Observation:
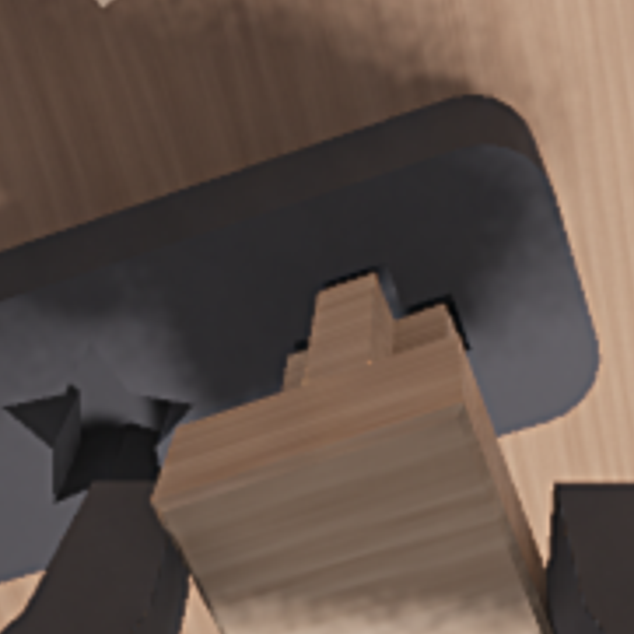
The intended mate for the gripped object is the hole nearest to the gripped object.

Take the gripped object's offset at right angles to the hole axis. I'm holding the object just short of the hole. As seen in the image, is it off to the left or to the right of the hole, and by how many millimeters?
To the left, 1 mm
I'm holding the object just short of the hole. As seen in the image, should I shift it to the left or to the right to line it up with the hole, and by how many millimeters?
To the right, 1 mm
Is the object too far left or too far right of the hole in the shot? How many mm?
Left, 1 mm
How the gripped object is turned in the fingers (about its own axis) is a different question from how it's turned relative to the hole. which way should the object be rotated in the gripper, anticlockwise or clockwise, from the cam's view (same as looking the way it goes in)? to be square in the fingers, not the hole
clockwise
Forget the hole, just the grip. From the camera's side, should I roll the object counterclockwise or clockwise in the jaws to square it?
clockwise
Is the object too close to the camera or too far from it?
Too close
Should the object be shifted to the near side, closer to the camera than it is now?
No
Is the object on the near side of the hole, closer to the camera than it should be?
Yes
